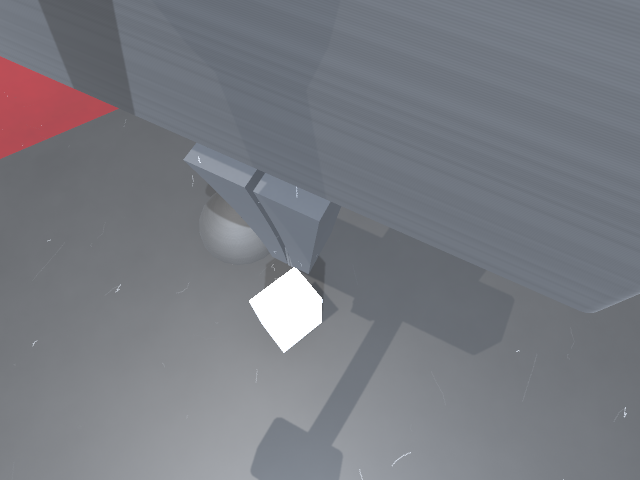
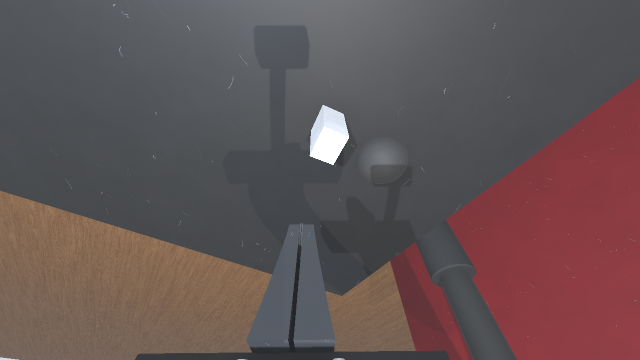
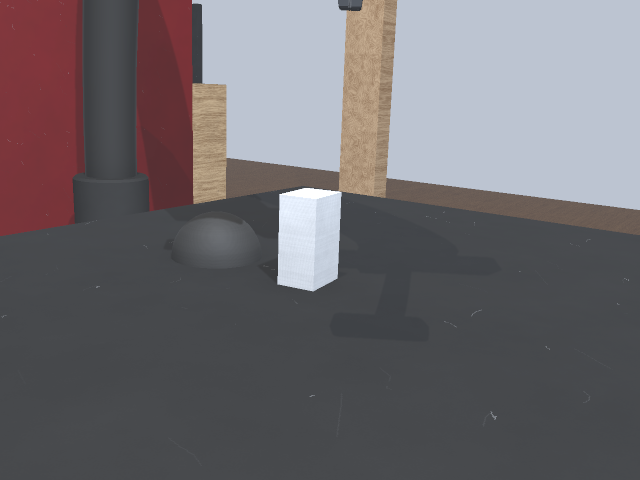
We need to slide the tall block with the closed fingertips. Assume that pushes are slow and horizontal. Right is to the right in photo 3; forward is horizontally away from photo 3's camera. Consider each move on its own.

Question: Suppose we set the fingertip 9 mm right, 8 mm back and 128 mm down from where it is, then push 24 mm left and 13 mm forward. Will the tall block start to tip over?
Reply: Yes

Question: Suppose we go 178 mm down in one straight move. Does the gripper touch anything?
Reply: Yes.

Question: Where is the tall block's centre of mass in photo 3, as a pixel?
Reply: (309, 237)

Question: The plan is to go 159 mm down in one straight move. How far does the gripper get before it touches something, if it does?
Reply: About 122 mm

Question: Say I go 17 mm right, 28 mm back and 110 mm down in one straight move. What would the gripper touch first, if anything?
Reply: Nothing

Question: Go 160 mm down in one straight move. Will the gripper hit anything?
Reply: Yes.
